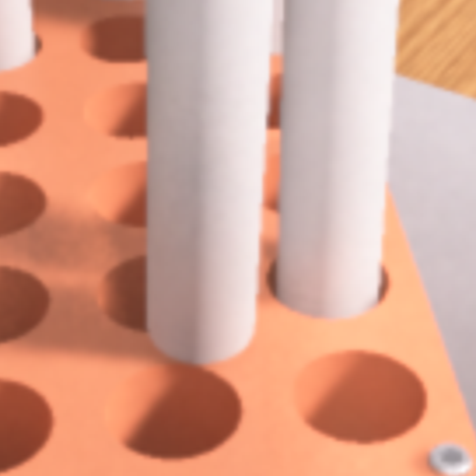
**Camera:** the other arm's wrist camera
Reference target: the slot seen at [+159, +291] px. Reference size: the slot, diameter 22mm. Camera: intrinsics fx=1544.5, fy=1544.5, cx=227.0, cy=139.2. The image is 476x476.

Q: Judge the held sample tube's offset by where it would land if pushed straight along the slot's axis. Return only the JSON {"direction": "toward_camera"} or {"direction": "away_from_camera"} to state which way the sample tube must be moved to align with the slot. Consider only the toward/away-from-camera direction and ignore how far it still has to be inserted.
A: {"direction": "away_from_camera"}

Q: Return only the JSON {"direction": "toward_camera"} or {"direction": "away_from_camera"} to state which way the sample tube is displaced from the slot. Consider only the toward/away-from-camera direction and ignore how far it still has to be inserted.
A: {"direction": "toward_camera"}

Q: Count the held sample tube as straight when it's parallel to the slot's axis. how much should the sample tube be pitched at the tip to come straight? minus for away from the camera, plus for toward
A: +6°

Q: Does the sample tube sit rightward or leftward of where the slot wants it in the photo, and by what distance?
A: Rightward, 7.1 mm

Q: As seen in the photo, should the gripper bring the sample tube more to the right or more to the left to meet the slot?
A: It should bring it more to the left.
